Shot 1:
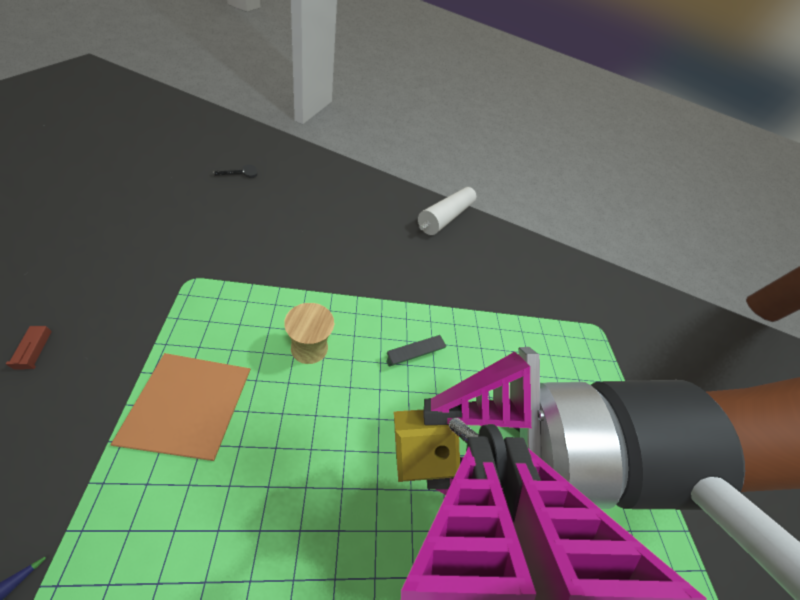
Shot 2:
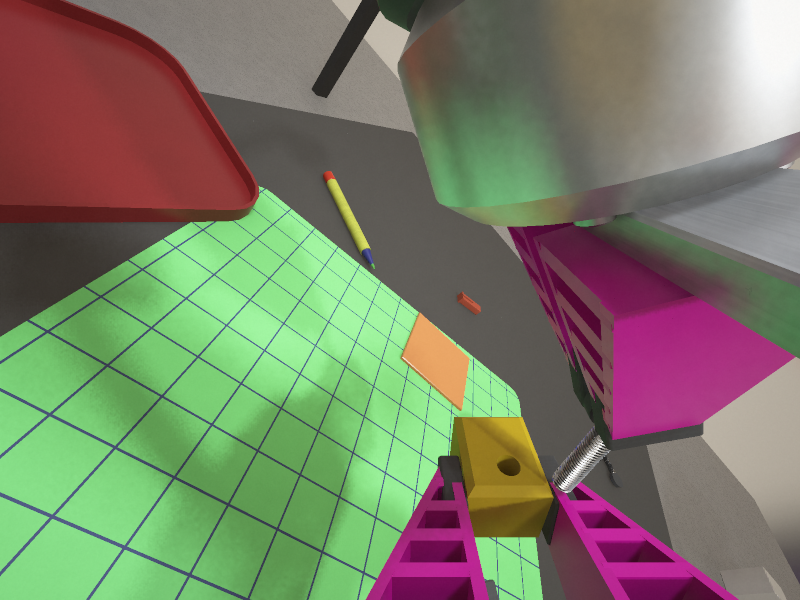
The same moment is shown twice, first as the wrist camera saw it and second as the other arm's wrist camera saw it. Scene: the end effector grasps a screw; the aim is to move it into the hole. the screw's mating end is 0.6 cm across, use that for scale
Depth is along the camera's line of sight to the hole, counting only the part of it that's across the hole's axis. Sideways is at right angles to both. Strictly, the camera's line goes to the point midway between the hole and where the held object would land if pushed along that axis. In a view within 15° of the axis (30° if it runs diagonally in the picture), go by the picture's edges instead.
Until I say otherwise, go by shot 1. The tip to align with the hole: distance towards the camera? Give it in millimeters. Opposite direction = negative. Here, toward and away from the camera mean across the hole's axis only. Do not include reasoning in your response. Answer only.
-10.7
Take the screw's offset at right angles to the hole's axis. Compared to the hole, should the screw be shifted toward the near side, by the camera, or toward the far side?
Toward the far side, 10.7 mm.
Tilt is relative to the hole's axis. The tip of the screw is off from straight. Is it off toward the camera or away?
away
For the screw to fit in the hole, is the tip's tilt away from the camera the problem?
Yes
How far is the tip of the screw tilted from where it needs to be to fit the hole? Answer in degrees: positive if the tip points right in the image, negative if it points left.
-10°
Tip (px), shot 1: [454, 424]
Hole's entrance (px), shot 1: [442, 452]
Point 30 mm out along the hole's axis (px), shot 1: [456, 495]
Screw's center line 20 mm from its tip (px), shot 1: [472, 438]
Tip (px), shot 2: [561, 482]
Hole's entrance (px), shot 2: [508, 465]
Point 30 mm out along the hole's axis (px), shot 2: [526, 393]
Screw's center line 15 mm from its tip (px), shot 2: [586, 455]
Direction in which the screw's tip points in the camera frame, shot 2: [-0.14, 0.78, 0.60]
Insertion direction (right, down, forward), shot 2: [0.00, 0.87, 0.50]
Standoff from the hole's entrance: 1.1 mm
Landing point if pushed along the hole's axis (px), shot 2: [561, 484]
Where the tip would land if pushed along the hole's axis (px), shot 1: [454, 423]
